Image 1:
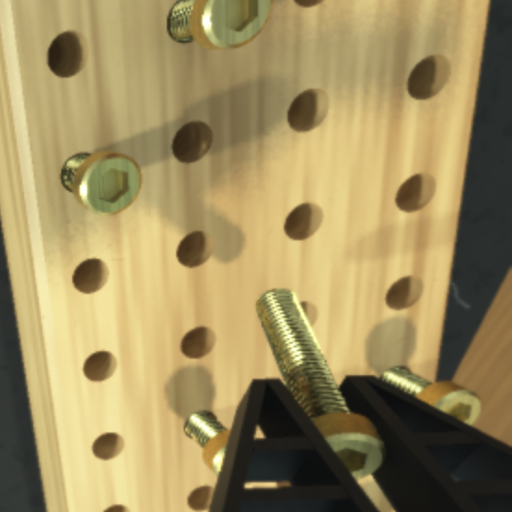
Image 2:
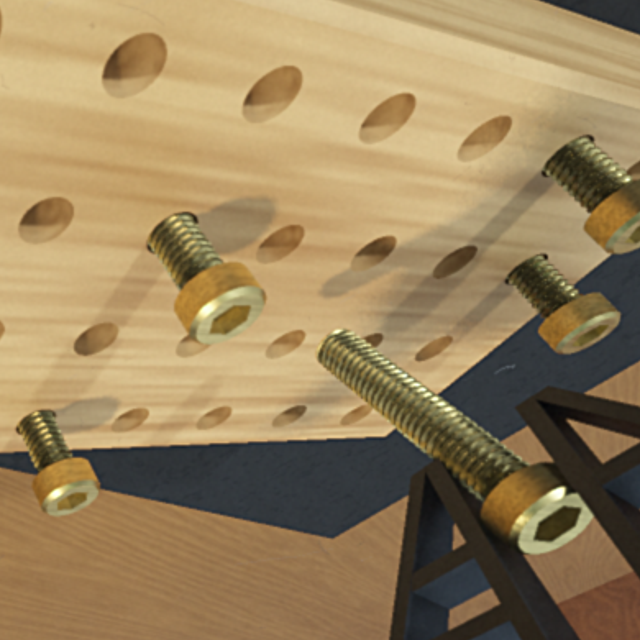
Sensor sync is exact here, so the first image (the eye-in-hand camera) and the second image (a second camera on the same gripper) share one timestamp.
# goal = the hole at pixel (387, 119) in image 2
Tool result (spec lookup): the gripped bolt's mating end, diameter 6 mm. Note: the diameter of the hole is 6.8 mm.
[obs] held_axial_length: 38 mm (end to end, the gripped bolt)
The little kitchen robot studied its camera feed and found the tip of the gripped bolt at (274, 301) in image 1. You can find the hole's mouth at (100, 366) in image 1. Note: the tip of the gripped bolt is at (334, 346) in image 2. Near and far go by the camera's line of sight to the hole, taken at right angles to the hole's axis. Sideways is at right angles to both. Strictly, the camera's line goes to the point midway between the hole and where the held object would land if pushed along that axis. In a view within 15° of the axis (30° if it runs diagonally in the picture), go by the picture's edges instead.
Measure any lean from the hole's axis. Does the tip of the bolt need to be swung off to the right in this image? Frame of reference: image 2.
Yes.

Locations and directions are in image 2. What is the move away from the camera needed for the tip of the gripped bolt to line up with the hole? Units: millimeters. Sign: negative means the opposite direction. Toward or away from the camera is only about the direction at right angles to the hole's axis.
-19.9

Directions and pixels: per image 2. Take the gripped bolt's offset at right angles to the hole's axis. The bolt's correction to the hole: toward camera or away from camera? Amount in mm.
Toward camera, 19.9 mm.

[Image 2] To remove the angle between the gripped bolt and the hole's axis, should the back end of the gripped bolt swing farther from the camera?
yes
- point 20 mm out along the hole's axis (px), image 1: (142, 412)
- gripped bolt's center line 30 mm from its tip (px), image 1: (325, 419)
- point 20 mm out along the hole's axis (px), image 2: (498, 233)
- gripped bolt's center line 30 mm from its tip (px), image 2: (496, 475)
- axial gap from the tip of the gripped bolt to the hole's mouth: 10.9 mm
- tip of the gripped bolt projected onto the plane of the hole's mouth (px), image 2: (293, 291)
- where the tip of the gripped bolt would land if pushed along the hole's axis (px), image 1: (239, 283)
